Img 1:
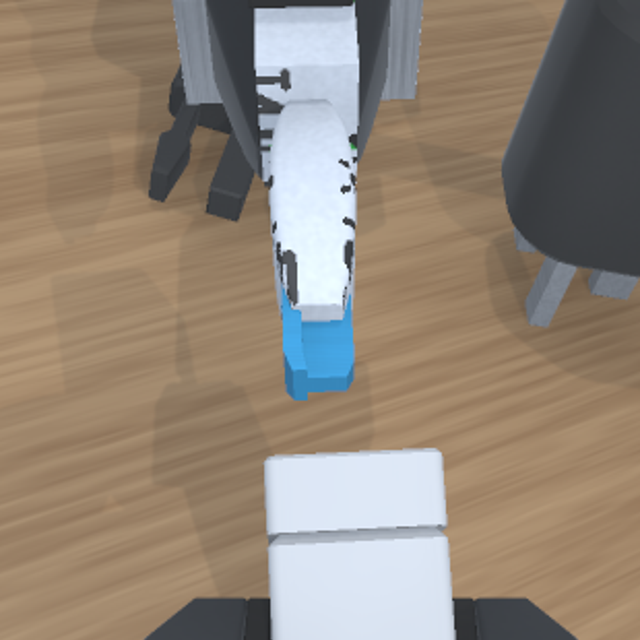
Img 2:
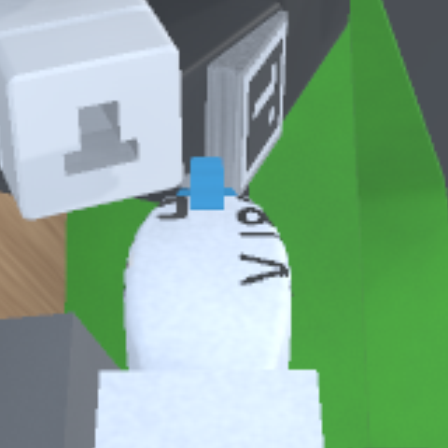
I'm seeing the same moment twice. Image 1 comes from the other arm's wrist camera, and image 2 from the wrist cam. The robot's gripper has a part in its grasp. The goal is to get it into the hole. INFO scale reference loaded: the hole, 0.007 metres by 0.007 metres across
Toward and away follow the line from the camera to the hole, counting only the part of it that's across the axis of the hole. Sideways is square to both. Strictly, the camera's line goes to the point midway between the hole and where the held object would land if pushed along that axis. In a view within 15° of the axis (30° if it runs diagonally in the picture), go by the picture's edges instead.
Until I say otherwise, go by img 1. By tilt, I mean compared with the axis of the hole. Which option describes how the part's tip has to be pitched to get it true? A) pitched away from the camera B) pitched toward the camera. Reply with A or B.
A
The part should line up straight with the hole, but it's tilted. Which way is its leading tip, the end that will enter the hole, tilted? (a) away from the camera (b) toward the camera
b
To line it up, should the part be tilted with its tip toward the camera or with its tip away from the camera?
Tilt it 20° with its tip away from the camera.
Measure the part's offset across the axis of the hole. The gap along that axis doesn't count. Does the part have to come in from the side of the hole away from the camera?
No
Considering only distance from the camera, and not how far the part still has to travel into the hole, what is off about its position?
It is too close to the camera
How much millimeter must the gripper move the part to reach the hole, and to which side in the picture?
2 mm to the right
